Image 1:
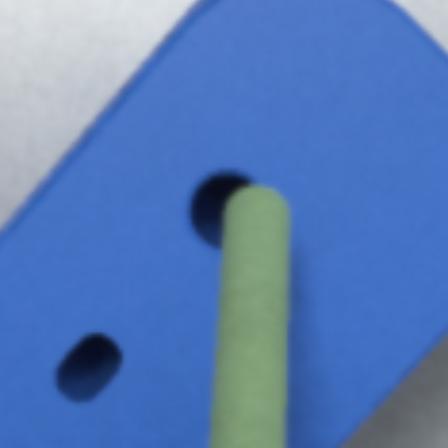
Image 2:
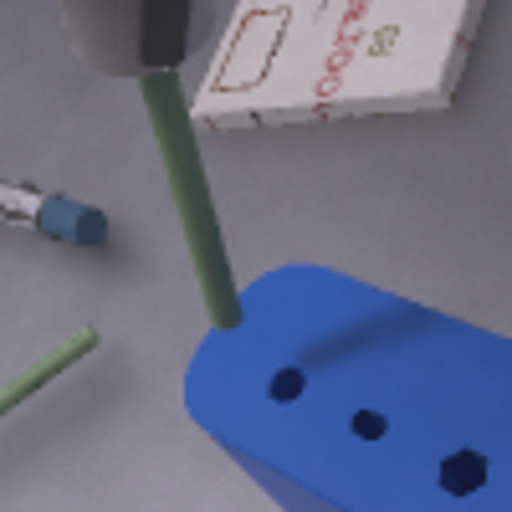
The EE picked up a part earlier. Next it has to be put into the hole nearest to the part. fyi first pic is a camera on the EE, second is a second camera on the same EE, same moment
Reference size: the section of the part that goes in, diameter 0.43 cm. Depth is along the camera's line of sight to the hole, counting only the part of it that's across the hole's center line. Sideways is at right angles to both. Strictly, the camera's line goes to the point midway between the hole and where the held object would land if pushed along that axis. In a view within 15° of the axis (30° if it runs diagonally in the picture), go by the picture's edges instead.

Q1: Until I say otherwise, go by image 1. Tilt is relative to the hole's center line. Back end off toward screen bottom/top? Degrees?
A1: Toward screen bottom, 20°

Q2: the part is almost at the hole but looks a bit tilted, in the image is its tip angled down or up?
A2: its tip is angled up.

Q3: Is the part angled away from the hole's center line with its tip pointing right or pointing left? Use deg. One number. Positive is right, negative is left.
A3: 2

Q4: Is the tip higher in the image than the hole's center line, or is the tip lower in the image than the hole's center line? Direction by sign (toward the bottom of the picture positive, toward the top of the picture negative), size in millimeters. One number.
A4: -1.2

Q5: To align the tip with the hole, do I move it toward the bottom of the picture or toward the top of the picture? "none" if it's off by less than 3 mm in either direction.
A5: none
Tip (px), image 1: x=257, y=216
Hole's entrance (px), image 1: x=226, y=212
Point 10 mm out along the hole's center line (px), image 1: x=226, y=229
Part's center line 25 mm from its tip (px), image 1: x=248, y=419
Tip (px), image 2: x=226, y=317
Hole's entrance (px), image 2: x=286, y=383
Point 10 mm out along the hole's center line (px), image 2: x=248, y=342
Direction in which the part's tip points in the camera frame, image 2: [0.26, 0.68, 0.69]
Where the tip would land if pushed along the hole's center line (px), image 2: x=277, y=373
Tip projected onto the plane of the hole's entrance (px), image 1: x=255, y=194
